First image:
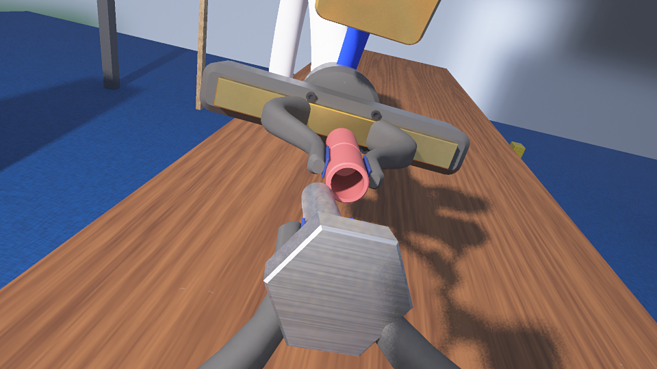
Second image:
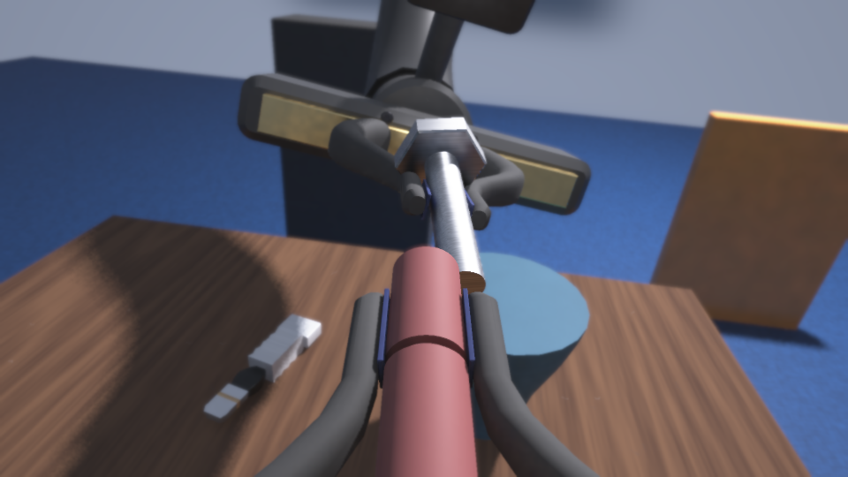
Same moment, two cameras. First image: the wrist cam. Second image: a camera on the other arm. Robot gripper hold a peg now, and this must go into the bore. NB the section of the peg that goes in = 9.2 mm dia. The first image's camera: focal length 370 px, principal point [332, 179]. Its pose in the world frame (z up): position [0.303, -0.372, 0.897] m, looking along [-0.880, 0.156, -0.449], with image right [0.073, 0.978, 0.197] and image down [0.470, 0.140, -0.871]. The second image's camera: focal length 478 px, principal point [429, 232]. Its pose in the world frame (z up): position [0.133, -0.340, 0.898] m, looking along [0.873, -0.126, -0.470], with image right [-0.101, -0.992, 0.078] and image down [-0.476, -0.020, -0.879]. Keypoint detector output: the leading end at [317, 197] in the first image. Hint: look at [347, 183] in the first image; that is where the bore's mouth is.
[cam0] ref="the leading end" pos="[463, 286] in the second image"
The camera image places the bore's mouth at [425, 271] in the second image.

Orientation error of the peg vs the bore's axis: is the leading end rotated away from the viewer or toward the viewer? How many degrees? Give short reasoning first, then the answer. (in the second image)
Leading end at [463, 286]
50 mm back along its center line: [438, 153]
If it were straight, that would be at [451, 169]
The difference has a component of 17.1 px toward the viewer
At about 3.19 px/mm, that's 17.1 / 3.19 = 5.4 mm
Its tail end leans asin(5.4 / 50) = 6° that way, so its leading end points away from the viewer
So: away, 6°
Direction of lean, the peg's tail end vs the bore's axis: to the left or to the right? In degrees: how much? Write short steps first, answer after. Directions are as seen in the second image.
Leading end at [463, 286]
50 mm back along its center line: [438, 153]
If it were straight, that would be at [451, 169]
The difference has a component of 12.4 px to the left
At about 3.54 px/mm, that's 12.4 / 3.54 = 3.5 mm
Its tail end leans asin(3.5 / 50) = 4° that way, so its leading end points to the right
So: left, 4°
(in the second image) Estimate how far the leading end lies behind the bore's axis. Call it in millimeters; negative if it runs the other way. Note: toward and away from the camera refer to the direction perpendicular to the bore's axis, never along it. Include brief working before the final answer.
The second image: leading end at [463, 286], bore at [425, 271]
The first image: leading end at [317, 197], bore at [347, 183]
Let g be the gap along the axis, d the offset away from the second image's camera, and s the offset to the right in the second image
s ≈ 7.1 mm
In the second image it looks -3.1 mm out along the axis: 0.65 g - 0.76 d + 0.05 s = -3.1
In the first image it looks 2.7 mm out along the axis: 0.35 g + 0.83 d - 0.44 s = 2.7
Solving: g = 1.9 mm, d = 6.2 mm
So: +6.2
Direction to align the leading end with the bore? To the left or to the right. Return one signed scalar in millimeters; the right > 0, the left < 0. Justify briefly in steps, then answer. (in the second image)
Leading end at [463, 286], bore at [425, 271]
Gap along the axis ≈ 2.0 mm
Pushed straight in, it lands at [463, 293]
Its miss has a component of 36.8 px to the right
Scale that way ≈ 5.16 px/mm
Offset = 36.8 / 5.16 = 7.1 mm
So: -7.1
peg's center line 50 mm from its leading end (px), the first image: [341, 295]
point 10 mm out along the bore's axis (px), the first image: [349, 196]
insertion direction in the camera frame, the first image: [-0.01, -0.34, 0.94]
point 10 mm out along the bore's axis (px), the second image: [425, 240]
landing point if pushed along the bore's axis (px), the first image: [317, 194]
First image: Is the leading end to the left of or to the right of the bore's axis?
left
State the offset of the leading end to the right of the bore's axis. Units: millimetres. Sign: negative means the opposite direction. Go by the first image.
-8.9
